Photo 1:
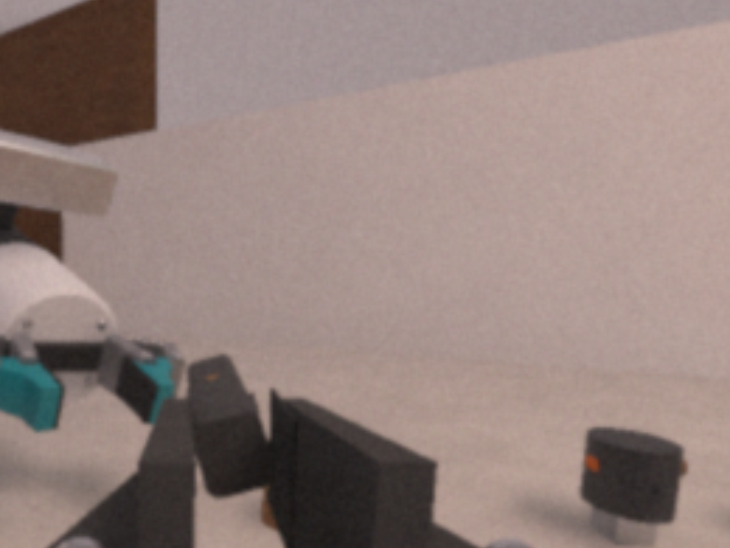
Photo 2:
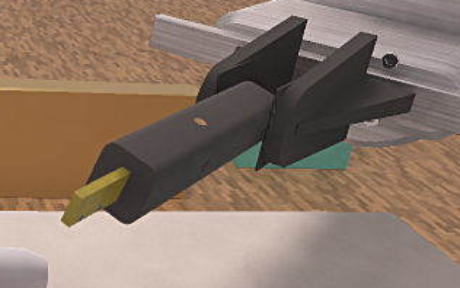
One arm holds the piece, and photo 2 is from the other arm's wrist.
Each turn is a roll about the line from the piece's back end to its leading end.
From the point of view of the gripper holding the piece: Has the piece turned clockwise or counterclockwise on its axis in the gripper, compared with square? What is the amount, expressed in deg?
counterclockwise, 15°
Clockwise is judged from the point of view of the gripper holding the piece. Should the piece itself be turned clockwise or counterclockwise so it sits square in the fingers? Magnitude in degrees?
clockwise, 15°
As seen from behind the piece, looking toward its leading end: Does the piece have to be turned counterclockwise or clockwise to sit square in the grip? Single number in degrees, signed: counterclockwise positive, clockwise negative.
-15
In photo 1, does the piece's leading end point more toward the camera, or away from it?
away
